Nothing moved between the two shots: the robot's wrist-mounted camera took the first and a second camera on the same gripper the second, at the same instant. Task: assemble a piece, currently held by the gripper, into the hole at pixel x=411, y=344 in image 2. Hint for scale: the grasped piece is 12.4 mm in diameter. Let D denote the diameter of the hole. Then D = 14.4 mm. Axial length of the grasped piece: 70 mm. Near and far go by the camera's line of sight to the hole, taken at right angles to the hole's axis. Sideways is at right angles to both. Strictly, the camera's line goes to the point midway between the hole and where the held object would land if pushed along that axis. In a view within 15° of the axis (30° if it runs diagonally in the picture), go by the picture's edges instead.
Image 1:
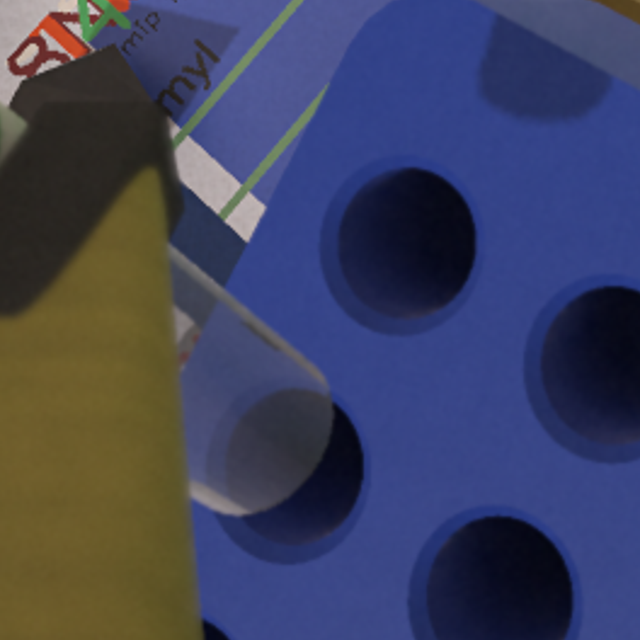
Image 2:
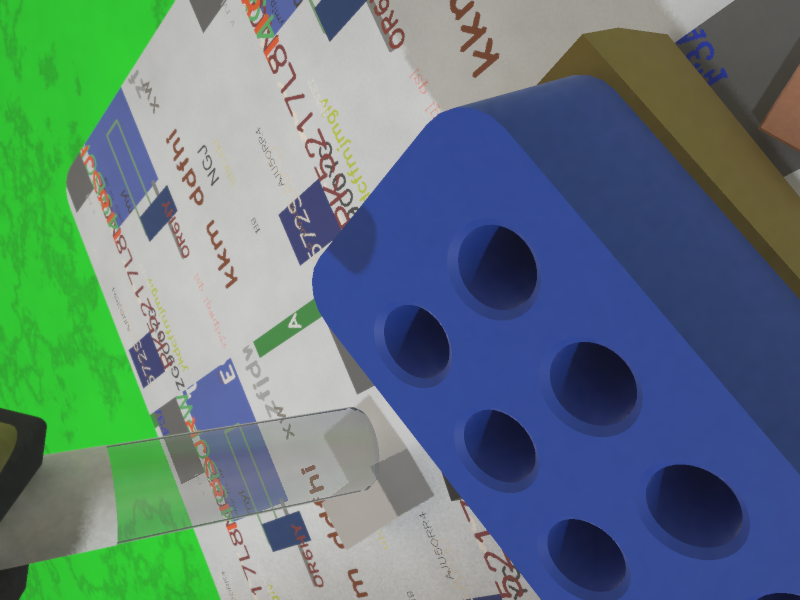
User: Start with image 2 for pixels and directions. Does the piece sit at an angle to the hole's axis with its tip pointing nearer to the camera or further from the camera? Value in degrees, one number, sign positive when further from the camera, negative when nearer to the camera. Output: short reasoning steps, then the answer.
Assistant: If it were straight, the piece would be seen about 50° from end-on
It's seen about 67° from end-on
Its rear end leans 67 - 50 = 17° further from the camera, so its tip points nearer to the camera
Answer: -17
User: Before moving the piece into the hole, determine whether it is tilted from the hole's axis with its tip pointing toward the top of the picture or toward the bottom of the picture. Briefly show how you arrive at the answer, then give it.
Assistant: Tip at [363, 447]
30 mm back along its center line: [151, 487]
If it were straight, that would be at [206, 569]
The difference has a component of 99.9 px toward the top of the picture
At about 8.14 px/mm, that's 99.9 / 8.14 = 12.3 mm
Its rear end leans asin(12.3 / 30) = 24° that way, so its tip points toward the bottom of the picture
Answer: Down
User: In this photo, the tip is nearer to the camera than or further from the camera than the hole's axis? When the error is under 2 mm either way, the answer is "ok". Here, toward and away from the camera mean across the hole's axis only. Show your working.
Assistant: Image 2: tip at [363, 447], hole at [411, 344]
Image 1: tip at [262, 433], hole at [401, 244]
Let g be the gap along the axis, d the offset away from image 2's camera, and s the offset downward in image 2
s ≈ 8.9 mm
In image 2 it looks 14.3 mm out along the axis: 0.68 g + 0.73 d - 0.04 s = 14.3
In image 1 it looks 10.2 mm across the axis (down is positive): -0.77 d + 0.64 s = 10.2
Solving: g = 27.8 mm, d = -5.8 mm
Answer: Nearer
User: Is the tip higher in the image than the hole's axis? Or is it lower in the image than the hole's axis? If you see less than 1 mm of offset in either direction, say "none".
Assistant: Lower
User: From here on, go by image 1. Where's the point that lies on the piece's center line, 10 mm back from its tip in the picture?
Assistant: [207, 395]
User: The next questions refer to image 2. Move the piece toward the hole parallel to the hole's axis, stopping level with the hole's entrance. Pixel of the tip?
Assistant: [461, 371]
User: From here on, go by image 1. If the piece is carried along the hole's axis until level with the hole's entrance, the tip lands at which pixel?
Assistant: [401, 359]
